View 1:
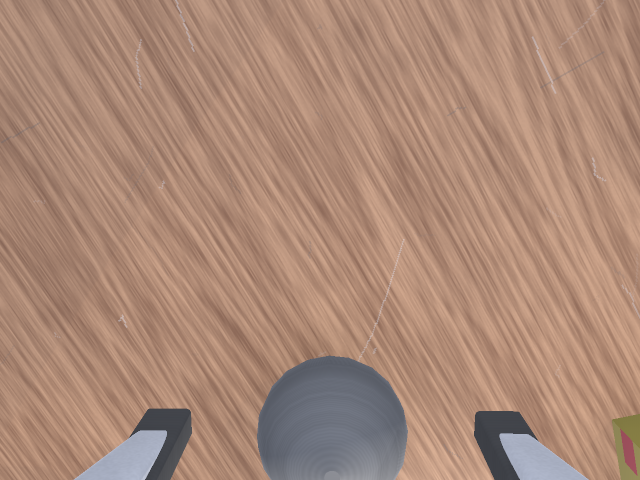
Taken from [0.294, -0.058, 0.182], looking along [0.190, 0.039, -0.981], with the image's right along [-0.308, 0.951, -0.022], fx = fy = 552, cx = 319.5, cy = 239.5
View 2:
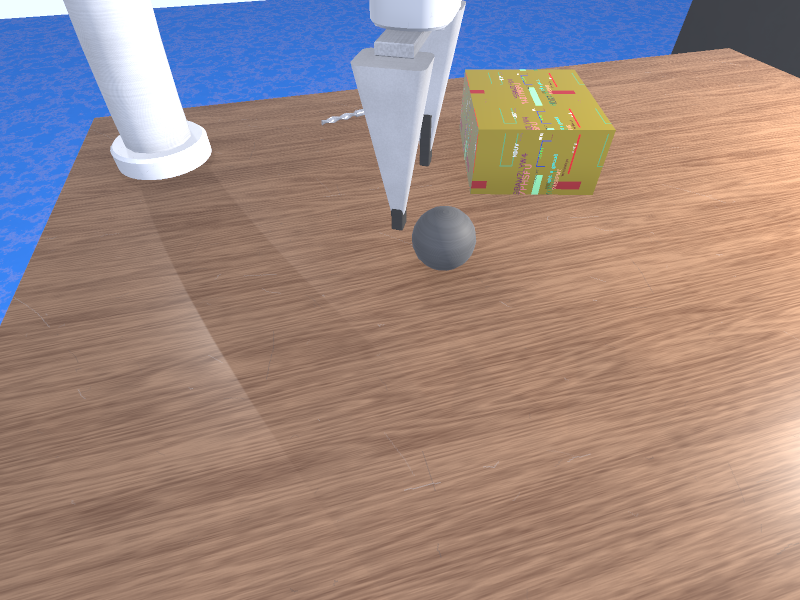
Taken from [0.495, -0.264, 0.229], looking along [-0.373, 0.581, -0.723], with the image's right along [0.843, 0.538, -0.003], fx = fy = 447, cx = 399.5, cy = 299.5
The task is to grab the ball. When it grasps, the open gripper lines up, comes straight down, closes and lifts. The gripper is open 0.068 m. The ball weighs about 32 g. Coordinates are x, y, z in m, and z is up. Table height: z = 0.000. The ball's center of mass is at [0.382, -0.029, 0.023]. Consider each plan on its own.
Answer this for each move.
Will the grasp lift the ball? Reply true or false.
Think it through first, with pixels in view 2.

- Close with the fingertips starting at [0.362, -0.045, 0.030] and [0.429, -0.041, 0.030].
Open fingertips: [408, 233] and [498, 263]
Their height above the table: 0.030 m
Way in: clear.
The fingers overlap it by 0.012 m from their tips.
They meet a corner or a slope.
That's too steep for friction to hold.
Answer: false

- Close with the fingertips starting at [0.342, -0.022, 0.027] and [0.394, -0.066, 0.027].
Open fingertips: [403, 212] and [434, 269]
Their height above the table: 0.027 m
Way in: clear.
The fingers overlap it by 0.011 m from their tips.
They meet a corner or a slope.
That's too steep for friction to hold.
Answer: false
